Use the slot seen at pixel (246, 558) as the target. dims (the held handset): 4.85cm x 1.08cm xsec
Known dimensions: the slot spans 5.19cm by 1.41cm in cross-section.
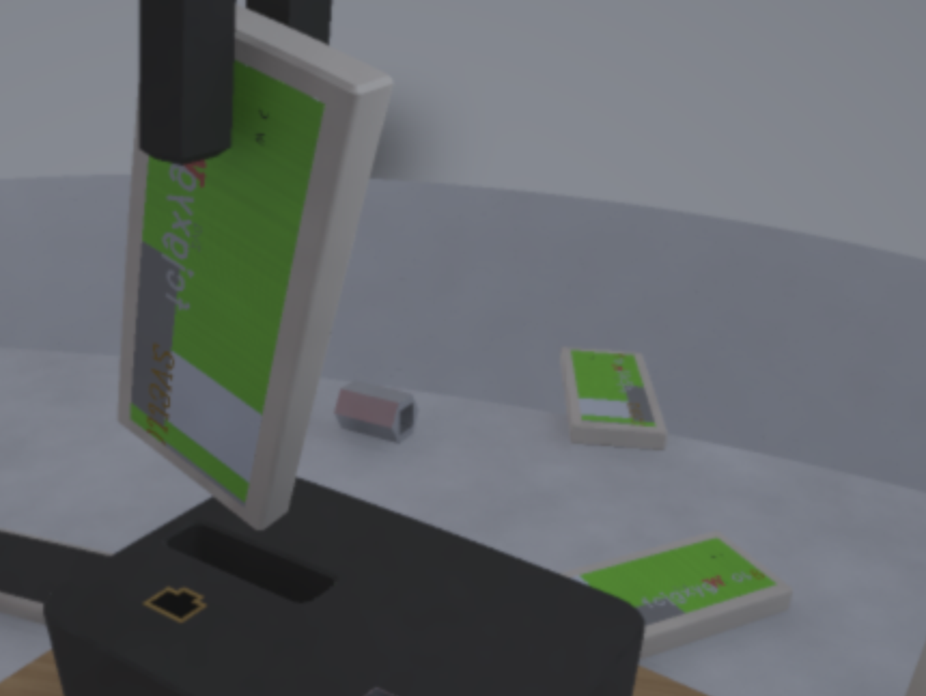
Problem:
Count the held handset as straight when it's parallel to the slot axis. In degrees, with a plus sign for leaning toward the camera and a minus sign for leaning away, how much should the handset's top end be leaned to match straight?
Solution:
-20.8°
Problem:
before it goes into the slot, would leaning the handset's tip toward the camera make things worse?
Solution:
no
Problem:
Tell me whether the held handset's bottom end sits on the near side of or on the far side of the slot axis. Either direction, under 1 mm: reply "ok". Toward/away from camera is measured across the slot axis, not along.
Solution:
near side
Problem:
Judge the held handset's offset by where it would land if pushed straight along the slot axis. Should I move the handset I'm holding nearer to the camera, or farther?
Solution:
I should move it farther.
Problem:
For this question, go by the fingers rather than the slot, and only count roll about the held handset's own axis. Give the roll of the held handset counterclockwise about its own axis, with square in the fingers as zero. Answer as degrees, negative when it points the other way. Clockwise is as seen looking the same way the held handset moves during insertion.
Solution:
1.0
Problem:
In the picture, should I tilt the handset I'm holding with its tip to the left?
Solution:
No
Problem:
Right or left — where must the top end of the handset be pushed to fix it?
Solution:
It must be pushed to the left.
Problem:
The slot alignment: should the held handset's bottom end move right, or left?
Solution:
right
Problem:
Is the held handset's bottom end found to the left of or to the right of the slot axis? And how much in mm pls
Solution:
left, 9.2 mm
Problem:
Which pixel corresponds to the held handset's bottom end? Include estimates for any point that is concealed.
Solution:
(199, 465)
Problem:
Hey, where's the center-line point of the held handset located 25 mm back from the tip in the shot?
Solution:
(210, 388)
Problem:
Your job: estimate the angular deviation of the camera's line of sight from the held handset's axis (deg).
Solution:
43.3°
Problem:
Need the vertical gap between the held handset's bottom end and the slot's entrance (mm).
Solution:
34.1 mm
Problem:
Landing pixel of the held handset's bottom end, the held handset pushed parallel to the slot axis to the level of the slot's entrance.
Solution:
(213, 583)
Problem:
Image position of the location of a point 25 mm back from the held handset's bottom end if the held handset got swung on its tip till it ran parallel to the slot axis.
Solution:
(188, 368)
